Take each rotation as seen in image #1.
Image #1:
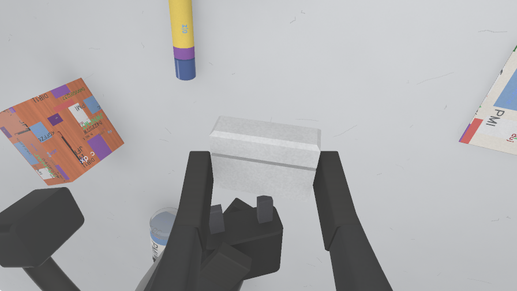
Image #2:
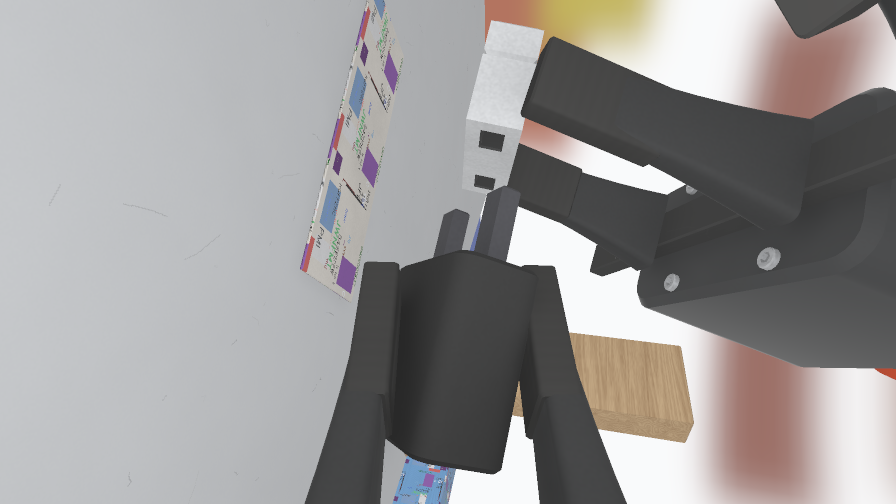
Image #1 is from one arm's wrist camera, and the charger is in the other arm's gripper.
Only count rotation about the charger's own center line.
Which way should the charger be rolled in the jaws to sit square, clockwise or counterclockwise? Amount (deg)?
22 degrees clockwise
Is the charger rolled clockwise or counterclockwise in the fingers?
counterclockwise
